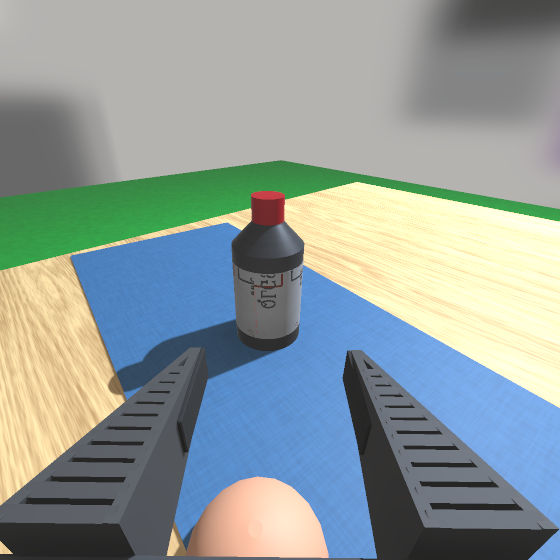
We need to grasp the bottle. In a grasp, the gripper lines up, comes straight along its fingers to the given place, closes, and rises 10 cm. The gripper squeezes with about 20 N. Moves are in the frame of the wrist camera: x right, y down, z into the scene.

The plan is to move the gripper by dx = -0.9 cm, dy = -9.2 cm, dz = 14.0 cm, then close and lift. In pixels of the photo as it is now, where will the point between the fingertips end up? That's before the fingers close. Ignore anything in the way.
(266, 204)

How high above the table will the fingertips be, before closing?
13.3 cm

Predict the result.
It's held firmly, and lifts cleanly.

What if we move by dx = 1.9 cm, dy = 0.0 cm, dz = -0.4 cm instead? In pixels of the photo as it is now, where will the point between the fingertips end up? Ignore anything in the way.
(330, 366)

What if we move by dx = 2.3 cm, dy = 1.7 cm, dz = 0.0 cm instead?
(340, 409)
